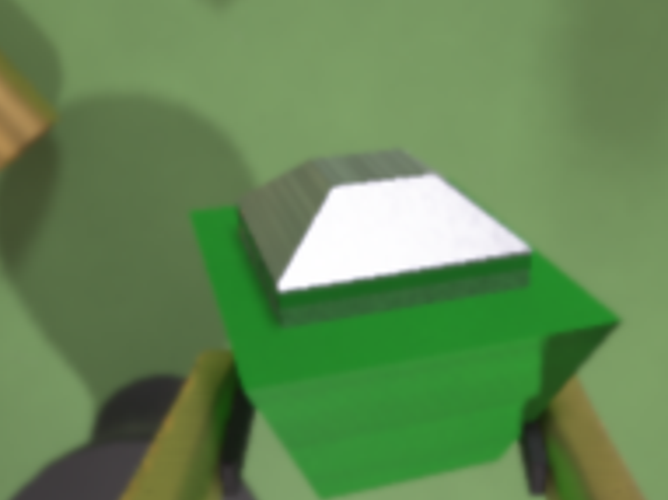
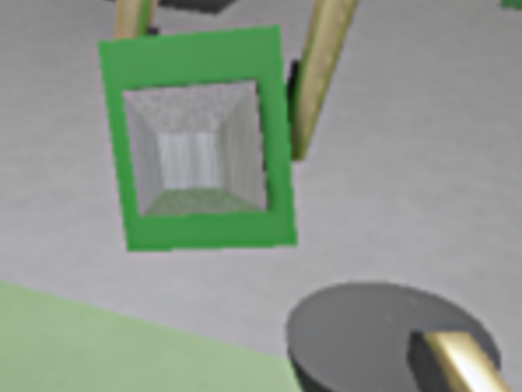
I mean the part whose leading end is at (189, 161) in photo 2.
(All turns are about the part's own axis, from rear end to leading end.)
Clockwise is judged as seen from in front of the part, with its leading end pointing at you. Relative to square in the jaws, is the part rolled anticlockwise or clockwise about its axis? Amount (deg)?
18 degrees anticlockwise
